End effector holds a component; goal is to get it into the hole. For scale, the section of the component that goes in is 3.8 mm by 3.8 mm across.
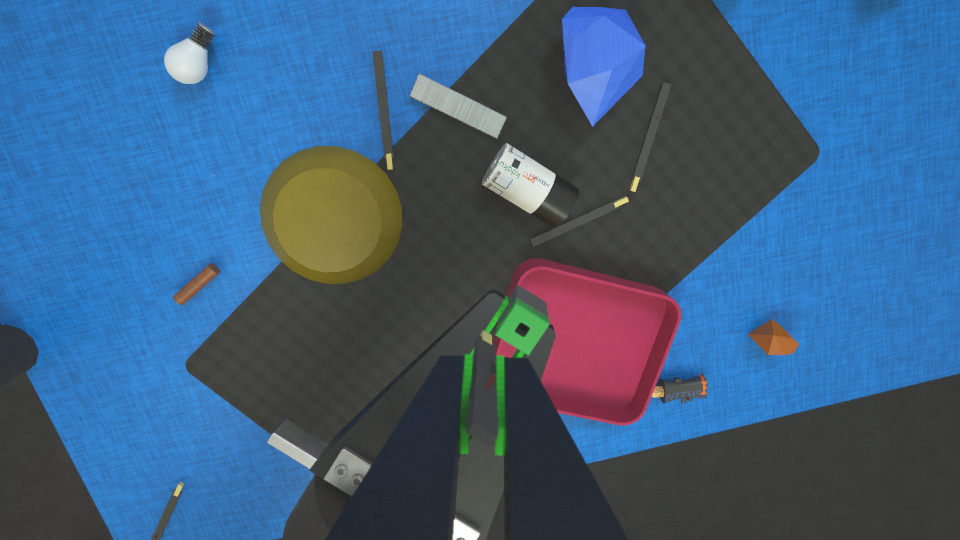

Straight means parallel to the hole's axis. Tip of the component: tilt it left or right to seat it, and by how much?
Right by 4°
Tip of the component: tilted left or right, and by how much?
Left by 4°
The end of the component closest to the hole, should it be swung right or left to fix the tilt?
It should be swung right.
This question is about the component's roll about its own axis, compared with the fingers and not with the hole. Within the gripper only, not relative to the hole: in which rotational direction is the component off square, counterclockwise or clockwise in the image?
Clockwise
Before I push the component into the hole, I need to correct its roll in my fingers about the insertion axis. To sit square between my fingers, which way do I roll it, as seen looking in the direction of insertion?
Counterclockwise
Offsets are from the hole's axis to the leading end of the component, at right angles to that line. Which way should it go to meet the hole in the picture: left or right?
Right
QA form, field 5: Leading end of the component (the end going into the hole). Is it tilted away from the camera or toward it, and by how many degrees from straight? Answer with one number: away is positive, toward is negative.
2°
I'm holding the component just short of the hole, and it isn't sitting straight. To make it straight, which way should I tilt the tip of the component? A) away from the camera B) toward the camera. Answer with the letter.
B
